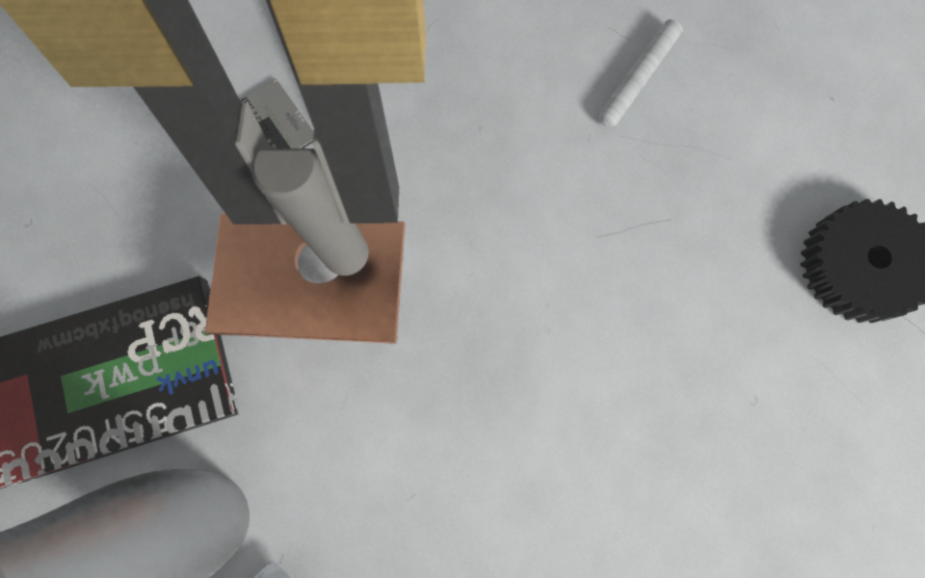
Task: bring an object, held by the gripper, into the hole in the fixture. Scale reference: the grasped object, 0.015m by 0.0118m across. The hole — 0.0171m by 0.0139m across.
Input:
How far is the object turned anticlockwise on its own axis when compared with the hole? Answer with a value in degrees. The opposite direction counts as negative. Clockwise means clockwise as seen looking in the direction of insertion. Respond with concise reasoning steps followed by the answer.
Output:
Across its bottom, its midline runs from [326, 254] to [365, 253]
Matched to the hole, that would run from [326, 252] to [365, 254]
So it's rolled about 3° anticlockwise
=> 3
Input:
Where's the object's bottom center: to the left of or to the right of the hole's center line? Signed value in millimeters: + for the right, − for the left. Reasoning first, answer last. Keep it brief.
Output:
Bottom at [345, 253], hole at [319, 258]
Gap along the axis ≈ 9.9 mm
Pushed straight in, it lands at [351, 261]
Its miss has a component of 31.8 px to the right
Scale that way ≈ 2.94 px/mm
Offset = 31.8 / 2.94 = 10.8 mm
=> 10.8
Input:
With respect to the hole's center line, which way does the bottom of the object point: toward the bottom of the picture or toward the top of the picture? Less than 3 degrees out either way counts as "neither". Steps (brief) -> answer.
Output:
Bottom at [345, 253]
50 mm back along its center line: [307, 198]
If it were straight, that would be at [307, 201]
The difference has a component of 3.1 px toward the top of the picture
At about 3.81 px/mm, that's 3.1 / 3.81 = 0.8 mm
Its rear end leans asin(0.8 / 50) = 1° that way, so its bottom points toward the bottom of the picture
=> neither
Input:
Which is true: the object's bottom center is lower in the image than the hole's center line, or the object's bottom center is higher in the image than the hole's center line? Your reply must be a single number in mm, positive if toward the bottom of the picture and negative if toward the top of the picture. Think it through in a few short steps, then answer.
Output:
Bottom at [345, 253], hole at [319, 258]
Gap along the axis ≈ 9.9 mm
Pushed straight in, it lands at [351, 261]
Its miss has a component of 2.9 px toward the bottom of the picture
Scale that way ≈ 2.86 px/mm
Offset = 2.9 / 2.86 = 1.0 mm
=> 1.0
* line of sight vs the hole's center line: 20 degrees
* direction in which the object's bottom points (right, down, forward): [0.02, 0.22, 0.98]
